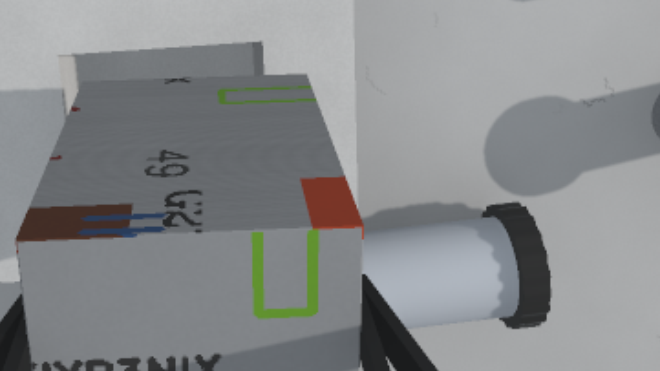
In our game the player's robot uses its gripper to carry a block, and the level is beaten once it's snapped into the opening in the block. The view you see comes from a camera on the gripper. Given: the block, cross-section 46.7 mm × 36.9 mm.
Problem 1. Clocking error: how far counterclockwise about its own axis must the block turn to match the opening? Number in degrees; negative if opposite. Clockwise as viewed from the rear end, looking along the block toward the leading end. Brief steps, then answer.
Across its leading end, its midline runs from (89, 162) to (306, 154)
Matched to the opening, that would run from (89, 165) to (306, 151)
So it's rolled about 2° clockwise
Answer: 2

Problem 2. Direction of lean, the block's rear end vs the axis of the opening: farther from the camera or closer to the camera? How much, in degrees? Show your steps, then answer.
If it were straight, the block would be seen about 19° from end-on
It's seen about 24° from end-on
Its rear end leans 24 - 19 = 5° farther from the camera, so its leading end points closer to the camera
Answer: 5° farther

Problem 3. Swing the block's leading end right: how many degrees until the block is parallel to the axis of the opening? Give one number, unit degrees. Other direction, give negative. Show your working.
Leading end at (198, 158)
50 mm back along its center line: (197, 283)
If it were straight, that would be at (206, 259)
The difference has a component of 9.7 px left
At about 6.28 px/mm, that's 9.7 / 6.28 = 1.5 mm
Its rear end leans asin(1.5 / 50) = 2° that way, so its leading end points right
Answer: -2

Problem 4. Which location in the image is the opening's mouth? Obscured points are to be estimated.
(167, 126)

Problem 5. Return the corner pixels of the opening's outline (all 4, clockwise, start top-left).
(57, 55), (262, 41), (270, 193), (74, 208)

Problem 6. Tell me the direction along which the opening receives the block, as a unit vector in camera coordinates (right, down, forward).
[-0.08, -0.25, 0.97]

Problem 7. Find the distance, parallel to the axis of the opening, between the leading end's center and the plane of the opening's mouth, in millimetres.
25.5 mm

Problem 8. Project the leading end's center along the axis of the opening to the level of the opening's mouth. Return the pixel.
(195, 125)
